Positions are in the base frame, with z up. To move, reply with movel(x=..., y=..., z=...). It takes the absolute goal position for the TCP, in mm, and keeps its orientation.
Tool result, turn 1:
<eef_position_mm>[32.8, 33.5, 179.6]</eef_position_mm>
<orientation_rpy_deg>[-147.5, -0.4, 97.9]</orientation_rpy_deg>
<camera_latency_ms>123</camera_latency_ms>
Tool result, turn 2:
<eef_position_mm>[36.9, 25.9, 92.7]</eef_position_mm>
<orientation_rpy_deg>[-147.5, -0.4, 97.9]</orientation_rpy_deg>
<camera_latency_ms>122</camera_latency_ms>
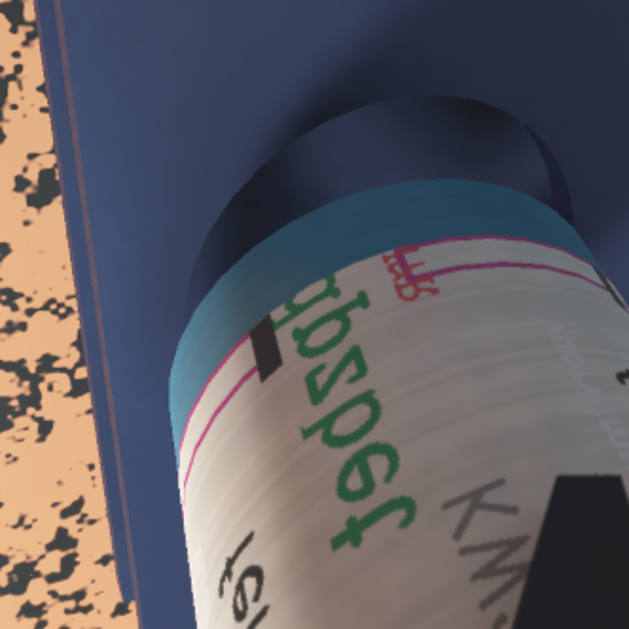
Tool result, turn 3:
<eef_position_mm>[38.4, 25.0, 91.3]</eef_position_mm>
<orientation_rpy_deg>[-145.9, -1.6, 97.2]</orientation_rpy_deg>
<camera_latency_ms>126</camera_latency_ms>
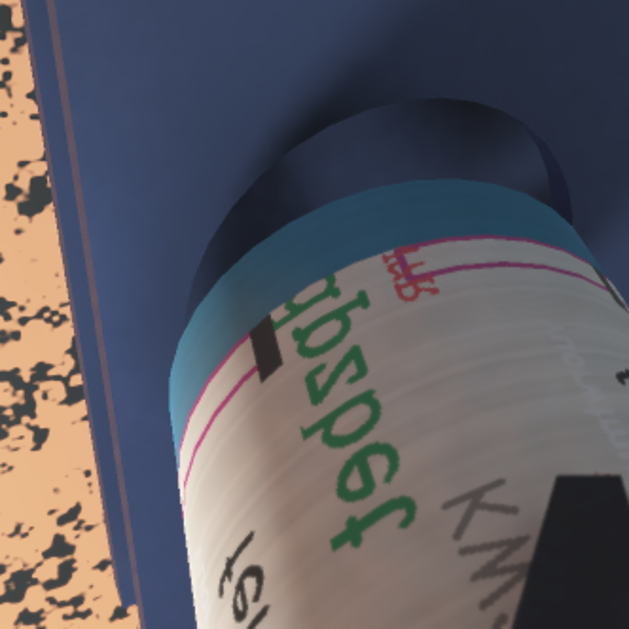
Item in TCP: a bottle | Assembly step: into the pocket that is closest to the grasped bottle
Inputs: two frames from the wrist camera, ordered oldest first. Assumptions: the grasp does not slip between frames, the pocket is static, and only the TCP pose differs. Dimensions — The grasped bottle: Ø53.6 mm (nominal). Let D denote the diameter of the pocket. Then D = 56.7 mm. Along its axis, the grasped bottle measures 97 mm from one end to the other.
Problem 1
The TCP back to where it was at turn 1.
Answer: movel(x=32.8, y=33.5, z=179.6)
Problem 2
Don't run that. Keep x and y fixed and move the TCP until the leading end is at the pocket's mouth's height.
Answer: movel(x=38.4, y=25.0, z=79.9)
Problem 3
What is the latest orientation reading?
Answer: [-145.9, -1.6, 97.2]
